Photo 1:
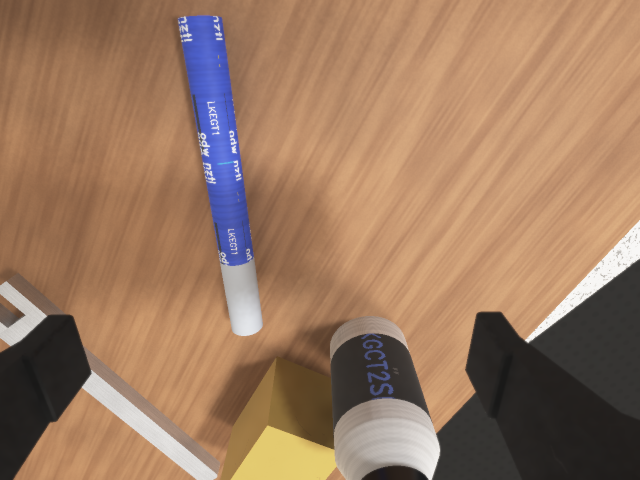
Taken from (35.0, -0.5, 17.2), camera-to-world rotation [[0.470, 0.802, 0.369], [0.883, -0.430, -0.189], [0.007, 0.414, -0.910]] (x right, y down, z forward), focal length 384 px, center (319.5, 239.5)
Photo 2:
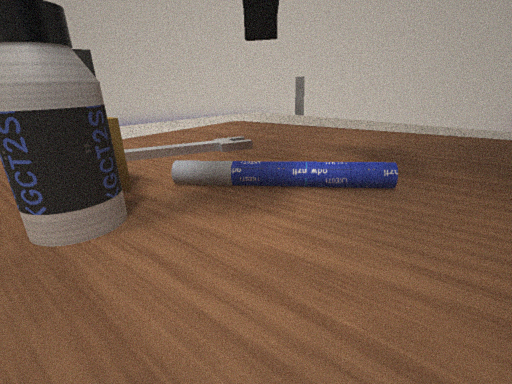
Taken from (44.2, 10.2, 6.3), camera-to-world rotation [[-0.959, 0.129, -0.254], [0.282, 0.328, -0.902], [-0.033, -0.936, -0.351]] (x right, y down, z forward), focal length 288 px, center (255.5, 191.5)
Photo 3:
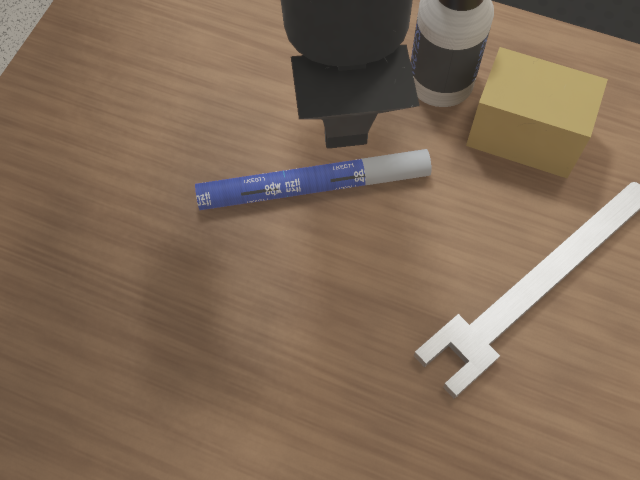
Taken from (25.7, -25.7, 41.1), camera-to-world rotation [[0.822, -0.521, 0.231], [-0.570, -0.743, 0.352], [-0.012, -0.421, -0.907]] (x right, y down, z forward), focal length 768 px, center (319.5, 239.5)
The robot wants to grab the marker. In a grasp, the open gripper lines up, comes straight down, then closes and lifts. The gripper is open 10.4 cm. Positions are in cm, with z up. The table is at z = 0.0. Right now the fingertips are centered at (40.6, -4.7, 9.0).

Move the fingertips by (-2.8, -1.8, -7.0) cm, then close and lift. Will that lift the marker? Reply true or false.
false
